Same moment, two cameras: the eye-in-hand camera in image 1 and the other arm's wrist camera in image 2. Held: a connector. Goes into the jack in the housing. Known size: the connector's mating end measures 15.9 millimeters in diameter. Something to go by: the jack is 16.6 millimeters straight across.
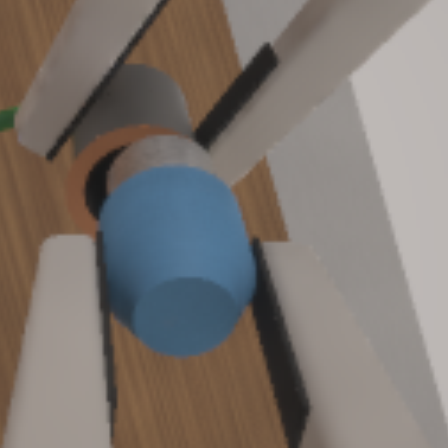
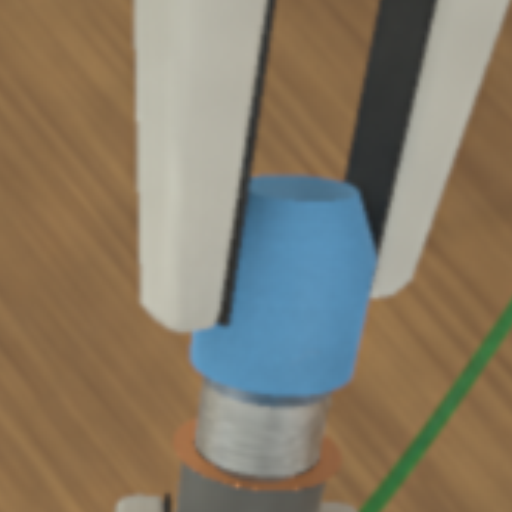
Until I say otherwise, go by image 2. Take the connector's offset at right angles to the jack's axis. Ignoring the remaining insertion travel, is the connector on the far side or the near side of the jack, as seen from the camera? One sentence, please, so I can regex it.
It is on the near side.
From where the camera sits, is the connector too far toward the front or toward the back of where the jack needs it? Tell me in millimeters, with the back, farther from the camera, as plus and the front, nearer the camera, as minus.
-4.2 mm
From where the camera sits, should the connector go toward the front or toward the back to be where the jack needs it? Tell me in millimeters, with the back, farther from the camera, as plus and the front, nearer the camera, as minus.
+4.2 mm
